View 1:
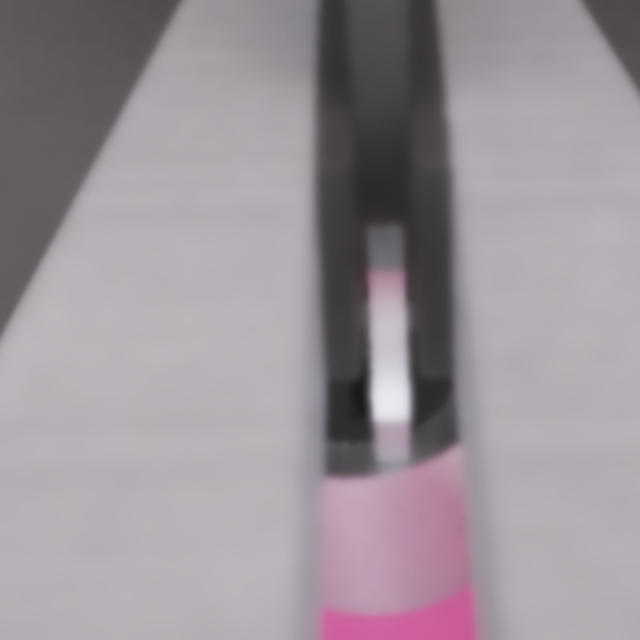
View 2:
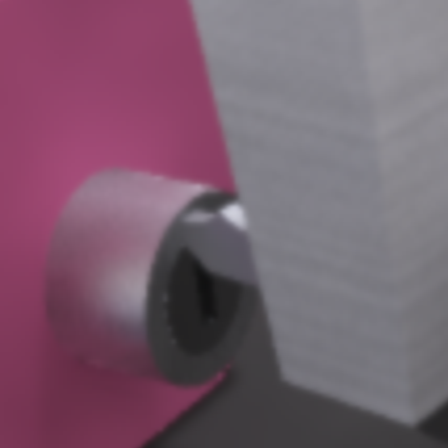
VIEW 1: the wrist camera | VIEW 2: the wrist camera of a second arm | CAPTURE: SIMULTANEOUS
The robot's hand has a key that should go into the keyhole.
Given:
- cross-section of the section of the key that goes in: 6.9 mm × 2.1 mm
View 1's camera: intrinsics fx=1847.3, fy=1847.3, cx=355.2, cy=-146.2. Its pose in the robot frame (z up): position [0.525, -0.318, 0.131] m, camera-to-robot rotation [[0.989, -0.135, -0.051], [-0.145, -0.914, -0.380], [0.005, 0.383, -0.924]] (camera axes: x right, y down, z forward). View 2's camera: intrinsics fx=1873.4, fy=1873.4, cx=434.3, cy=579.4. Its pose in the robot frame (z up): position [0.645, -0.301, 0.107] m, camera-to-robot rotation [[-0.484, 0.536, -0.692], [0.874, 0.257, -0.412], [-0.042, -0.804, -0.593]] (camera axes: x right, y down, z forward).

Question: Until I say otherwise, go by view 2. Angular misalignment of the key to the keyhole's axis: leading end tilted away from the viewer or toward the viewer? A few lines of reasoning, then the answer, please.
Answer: If it were straight, the key would be seen about 56° from end-on
It's seen about 51° from end-on
Its back end leans 56 - 51 = 5° toward the viewer, so its leading end points away from the viewer
Answer: away
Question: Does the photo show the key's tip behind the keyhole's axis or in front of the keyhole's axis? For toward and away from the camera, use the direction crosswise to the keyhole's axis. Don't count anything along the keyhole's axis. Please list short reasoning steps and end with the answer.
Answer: View 2: leading end at [188, 226], keyhole at [205, 290]
View 1: leading end at [392, 450], keyhole at [367, 384]
Let g be the gap along the axis, d the offset away from view 2's camera, and s the offset downward in view 2
s ≈ -5.6 mm
In view 2 it looks -2.8 mm out along the axis: 0.84 g + 0.55 d + 0.01 s = -2.8
In view 1 it looks 0.9 mm across the axis (right is positive): -0.79 d + 0.61 s = 0.9
Solving: g = 0.3 mm, d = -5.5 mm
Answer: in front
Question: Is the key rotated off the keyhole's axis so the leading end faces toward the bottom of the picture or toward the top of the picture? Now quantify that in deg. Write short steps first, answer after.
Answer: Leading end at [188, 226]
10 mm back along its center line: [270, 251]
If it were straight, that would be at [277, 245]
The difference has a component of 7.2 px toward the bottom of the picture
At about 11.05 px/mm, that's 7.2 / 11.05 = 0.7 mm
Its back end leans asin(0.7 / 10) = 4° that way, so its leading end points toward the top of the picture
Answer: up, 4°
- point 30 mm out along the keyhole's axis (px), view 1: [302, 14]
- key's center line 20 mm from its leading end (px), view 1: [383, 196]
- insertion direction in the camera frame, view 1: [0.14, 0.91, 0.38]
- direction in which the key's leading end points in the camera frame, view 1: [0.03, 0.93, 0.38]
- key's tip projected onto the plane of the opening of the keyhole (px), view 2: [186, 225]
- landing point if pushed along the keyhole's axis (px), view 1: [393, 453]
